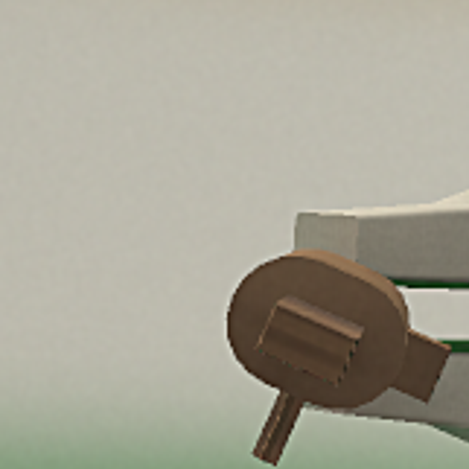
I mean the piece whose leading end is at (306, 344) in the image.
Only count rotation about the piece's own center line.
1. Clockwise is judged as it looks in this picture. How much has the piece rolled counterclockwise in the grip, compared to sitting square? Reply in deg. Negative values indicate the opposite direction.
-20
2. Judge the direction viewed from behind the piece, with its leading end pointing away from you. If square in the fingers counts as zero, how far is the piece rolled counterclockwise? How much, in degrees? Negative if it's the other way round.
+20
